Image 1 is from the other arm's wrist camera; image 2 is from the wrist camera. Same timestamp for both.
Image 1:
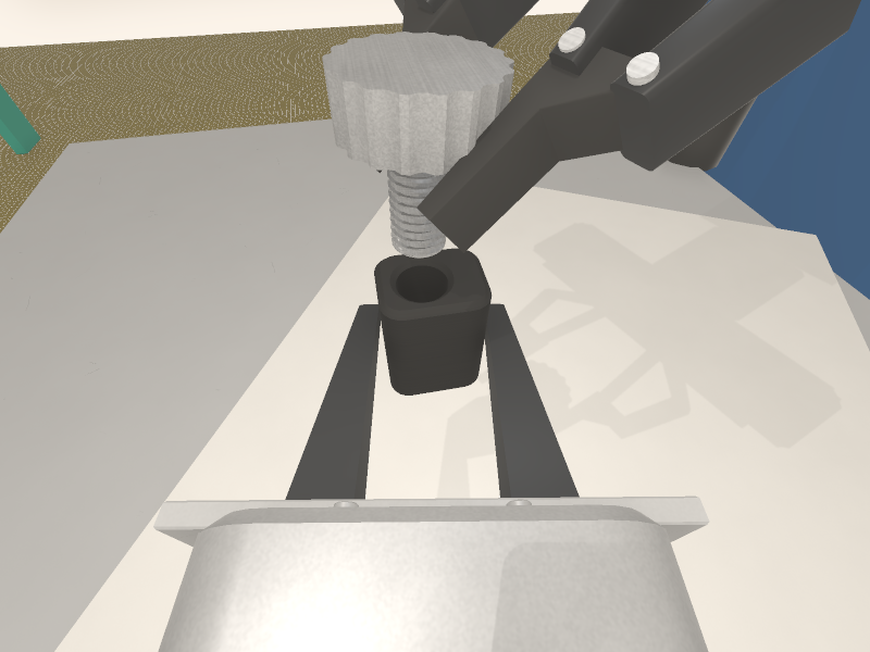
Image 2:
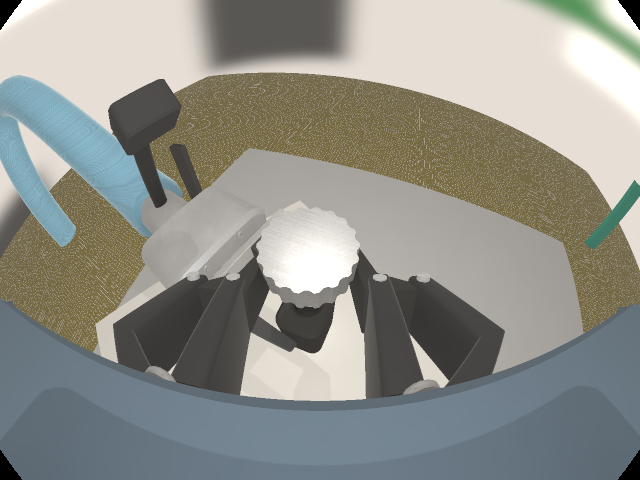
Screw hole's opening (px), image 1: [422, 279]
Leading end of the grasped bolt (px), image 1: [418, 241]
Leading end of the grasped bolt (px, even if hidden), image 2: [311, 293]
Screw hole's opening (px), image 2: [307, 301]
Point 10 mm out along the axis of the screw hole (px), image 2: [306, 293]
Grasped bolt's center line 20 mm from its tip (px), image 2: [309, 276]
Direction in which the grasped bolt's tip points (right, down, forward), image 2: [0.00, 0.58, 0.81]
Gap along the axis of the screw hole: 12.3 mm
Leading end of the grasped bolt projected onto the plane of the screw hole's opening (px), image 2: [311, 302]
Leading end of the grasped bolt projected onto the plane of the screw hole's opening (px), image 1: [419, 273]

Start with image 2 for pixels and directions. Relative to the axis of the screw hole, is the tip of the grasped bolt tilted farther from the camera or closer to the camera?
Farther

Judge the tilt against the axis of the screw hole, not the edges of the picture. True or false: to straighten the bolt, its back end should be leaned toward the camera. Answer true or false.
false

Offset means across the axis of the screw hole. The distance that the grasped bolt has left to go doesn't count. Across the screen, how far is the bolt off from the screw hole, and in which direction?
2.7 mm to the right

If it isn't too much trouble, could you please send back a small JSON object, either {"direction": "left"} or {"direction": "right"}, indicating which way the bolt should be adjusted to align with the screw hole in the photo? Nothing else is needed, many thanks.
{"direction": "left"}

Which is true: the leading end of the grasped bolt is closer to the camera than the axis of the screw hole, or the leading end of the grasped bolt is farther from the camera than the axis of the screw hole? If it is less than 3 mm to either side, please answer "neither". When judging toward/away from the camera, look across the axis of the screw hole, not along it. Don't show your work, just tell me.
neither

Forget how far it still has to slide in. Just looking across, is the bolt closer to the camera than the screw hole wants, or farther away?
closer
